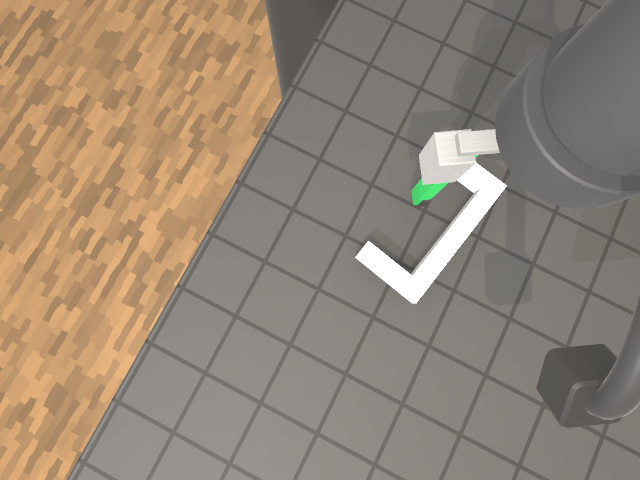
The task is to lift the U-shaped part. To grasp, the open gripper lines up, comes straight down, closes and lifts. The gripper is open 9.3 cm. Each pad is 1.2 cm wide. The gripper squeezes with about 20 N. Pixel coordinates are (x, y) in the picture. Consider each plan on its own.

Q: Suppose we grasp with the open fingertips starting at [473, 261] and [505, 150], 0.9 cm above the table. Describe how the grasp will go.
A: It slips out as the fingers close.

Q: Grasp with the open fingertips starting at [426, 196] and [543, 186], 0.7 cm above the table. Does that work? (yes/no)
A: yes

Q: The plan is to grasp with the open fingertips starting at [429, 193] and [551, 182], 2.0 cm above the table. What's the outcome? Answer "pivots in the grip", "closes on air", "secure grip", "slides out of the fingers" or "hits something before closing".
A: closes on air

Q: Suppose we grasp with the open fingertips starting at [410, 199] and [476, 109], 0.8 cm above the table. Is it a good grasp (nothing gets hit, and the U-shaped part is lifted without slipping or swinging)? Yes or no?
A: Yes

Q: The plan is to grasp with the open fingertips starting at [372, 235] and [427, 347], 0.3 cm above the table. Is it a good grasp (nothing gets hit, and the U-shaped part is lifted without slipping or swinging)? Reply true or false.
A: true

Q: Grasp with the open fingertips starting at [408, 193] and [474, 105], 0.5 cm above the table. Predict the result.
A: It's held firmly, and lifts cleanly.

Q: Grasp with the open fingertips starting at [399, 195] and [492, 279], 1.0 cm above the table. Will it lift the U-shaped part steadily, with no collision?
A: Yes.

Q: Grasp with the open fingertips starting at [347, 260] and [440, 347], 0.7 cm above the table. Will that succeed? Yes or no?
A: No

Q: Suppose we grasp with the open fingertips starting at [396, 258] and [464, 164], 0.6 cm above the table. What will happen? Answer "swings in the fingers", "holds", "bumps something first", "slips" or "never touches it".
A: bumps something first

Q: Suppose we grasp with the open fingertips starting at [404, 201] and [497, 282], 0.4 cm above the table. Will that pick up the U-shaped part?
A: Yes
